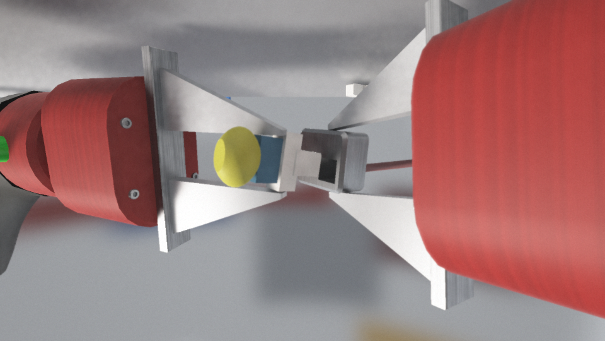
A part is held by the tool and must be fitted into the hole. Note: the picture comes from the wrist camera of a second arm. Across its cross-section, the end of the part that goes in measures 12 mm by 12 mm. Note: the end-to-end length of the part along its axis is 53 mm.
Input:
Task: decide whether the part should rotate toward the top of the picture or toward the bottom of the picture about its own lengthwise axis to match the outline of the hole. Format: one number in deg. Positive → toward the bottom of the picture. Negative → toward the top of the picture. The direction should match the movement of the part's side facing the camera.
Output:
0.0
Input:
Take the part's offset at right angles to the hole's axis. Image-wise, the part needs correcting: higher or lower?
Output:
Lower
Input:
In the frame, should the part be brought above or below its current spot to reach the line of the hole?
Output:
Below
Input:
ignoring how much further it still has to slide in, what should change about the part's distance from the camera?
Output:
make it closer
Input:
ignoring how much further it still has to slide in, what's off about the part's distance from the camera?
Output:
it's too far
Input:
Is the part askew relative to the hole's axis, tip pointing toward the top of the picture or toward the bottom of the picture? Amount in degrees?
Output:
down, 4.6°
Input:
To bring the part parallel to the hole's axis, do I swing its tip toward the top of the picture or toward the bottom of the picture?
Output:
up
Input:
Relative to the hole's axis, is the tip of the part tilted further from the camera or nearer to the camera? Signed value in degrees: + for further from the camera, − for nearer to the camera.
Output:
3.4
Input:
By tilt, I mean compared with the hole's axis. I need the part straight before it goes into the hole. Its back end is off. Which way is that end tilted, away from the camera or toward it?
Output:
Toward the camera.
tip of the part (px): (313, 163)
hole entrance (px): (327, 170)
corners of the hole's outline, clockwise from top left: (320, 157), (337, 160), (334, 184), (318, 179)
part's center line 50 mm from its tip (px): (227, 156)
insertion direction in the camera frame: [0.75, -0.04, 0.65]
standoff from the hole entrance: 6.0 mm
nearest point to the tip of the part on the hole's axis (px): (319, 170)
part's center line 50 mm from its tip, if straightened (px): (223, 166)
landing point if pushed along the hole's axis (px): (321, 163)
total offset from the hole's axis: 5.8 mm
